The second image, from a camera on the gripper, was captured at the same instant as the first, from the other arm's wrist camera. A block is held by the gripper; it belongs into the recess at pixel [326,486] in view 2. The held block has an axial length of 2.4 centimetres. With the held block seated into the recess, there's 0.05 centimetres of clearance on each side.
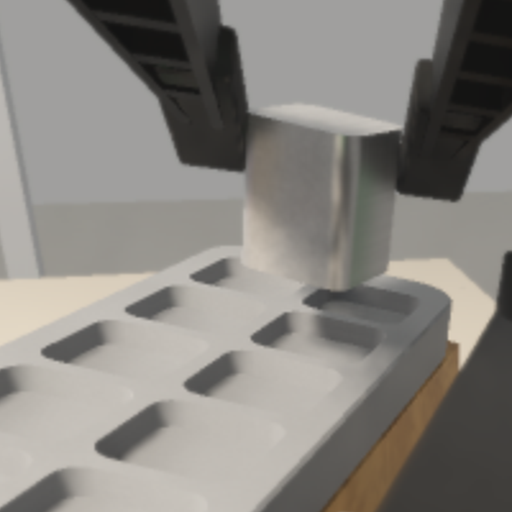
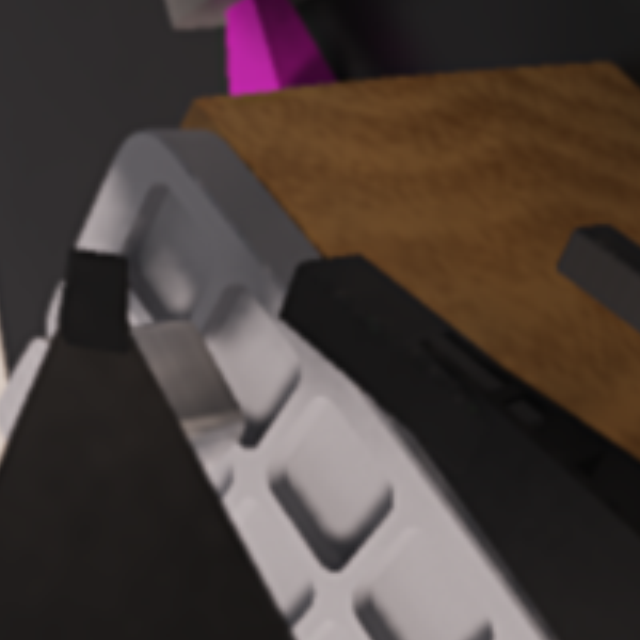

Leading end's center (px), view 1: [317, 266]
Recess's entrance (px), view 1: [266, 380]
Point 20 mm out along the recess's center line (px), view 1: [271, 257]
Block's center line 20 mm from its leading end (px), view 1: [325, 143]
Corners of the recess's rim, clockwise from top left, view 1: [173, 388], [234, 346], [349, 373], [302, 418]
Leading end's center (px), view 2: [186, 405]
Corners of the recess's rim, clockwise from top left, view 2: [320, 385], [403, 498], [332, 583], [259, 475]
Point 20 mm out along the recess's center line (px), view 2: [220, 515]
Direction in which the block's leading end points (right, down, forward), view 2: [0.82, -0.16, 0.55]
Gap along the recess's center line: 0.014 m
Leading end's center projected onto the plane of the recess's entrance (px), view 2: [261, 390]
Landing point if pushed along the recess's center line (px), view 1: [311, 345]

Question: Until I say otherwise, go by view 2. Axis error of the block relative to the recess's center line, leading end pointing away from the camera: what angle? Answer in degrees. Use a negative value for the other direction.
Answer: 0

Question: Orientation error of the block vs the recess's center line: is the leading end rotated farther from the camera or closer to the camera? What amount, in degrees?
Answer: 0 degrees

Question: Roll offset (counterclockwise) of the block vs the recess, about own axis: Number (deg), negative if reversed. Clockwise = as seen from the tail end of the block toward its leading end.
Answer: -8

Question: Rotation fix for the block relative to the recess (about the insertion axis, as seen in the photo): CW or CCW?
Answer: CCW

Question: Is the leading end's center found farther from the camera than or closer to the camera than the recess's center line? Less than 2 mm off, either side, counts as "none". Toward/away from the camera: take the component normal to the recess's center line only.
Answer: Farther

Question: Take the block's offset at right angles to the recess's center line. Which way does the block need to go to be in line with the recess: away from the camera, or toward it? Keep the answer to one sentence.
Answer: It needs to go toward the camera.

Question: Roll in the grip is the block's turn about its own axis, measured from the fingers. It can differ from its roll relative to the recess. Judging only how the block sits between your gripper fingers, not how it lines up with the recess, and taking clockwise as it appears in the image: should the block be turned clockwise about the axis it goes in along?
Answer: No

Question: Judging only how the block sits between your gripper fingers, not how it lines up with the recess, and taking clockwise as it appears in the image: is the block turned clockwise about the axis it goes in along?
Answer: Yes

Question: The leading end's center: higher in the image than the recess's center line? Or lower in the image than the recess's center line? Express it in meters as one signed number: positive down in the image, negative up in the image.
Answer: -0.016

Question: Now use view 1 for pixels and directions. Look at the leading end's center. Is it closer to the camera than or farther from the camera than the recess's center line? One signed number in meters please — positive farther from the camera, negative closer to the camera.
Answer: 0.017
